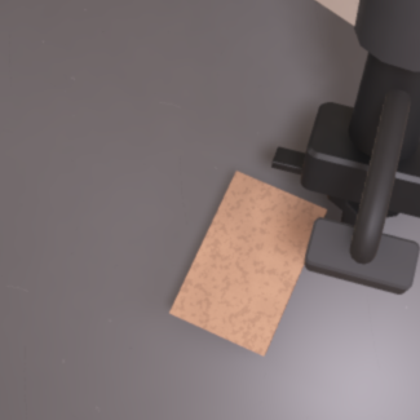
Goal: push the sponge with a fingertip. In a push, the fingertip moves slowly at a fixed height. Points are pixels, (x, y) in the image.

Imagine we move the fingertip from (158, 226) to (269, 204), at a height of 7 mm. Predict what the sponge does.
It slides, and turns clockwise by about 35° (seen from above).

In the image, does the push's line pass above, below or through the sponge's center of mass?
Above it

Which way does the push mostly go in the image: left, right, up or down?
right
